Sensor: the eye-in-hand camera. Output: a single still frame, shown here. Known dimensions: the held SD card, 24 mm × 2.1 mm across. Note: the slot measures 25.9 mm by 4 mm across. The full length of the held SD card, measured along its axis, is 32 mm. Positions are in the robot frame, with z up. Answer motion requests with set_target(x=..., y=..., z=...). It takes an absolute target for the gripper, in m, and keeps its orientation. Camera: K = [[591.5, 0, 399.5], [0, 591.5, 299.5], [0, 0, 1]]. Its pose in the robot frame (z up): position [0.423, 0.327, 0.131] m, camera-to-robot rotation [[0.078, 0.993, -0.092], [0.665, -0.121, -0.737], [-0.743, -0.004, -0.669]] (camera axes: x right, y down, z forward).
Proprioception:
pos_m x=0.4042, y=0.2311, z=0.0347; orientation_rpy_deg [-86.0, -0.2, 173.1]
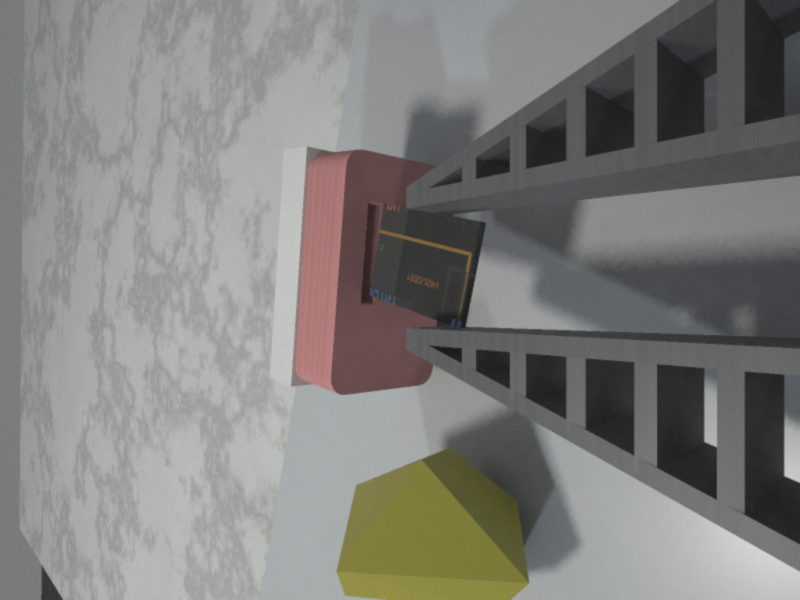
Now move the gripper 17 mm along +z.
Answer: set_target(x=0.4042, y=0.2311, z=0.0517)

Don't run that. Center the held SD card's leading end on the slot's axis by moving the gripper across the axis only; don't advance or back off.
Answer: set_target(x=0.4055, y=0.2308, z=0.0348)
